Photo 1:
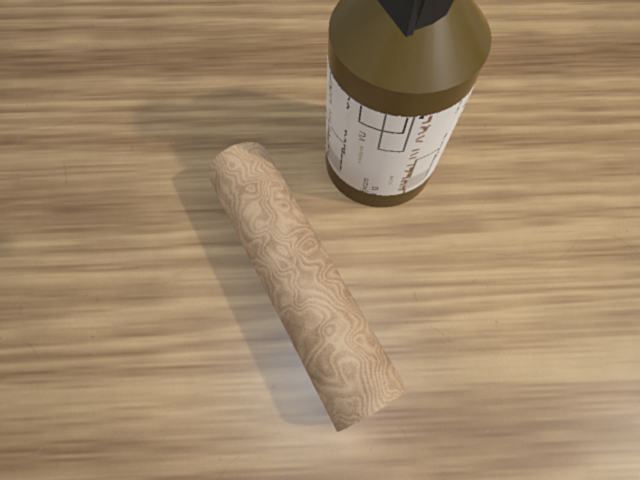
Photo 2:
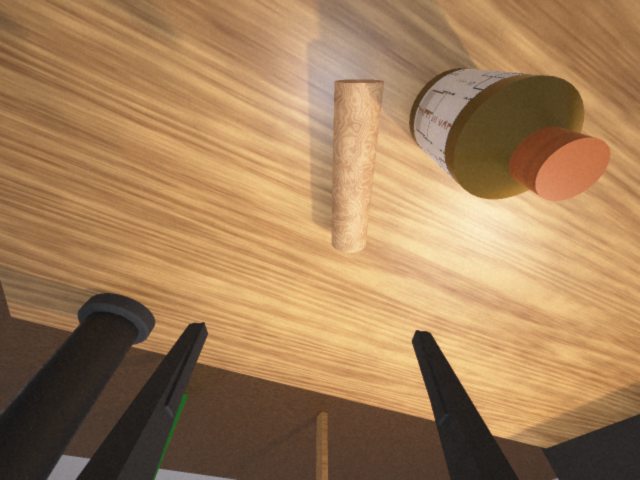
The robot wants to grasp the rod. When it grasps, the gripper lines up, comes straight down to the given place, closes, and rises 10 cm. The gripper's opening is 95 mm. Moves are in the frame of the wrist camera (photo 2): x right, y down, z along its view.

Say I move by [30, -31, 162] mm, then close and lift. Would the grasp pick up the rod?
No.
